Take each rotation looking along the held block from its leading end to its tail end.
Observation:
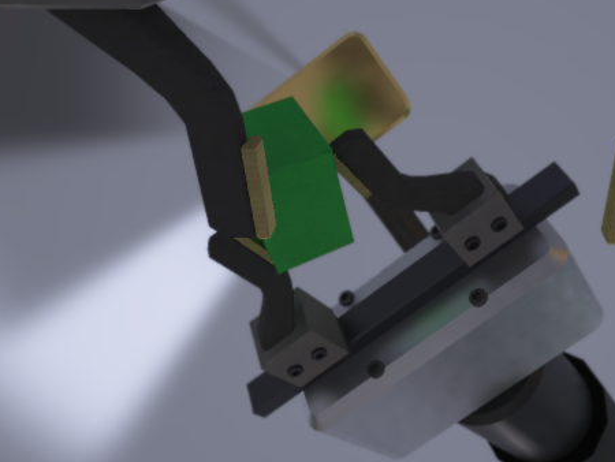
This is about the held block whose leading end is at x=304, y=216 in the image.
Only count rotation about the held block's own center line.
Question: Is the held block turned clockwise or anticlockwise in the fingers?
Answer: Clockwise

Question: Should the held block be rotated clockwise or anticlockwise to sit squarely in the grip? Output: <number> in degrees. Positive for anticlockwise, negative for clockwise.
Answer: 25.4
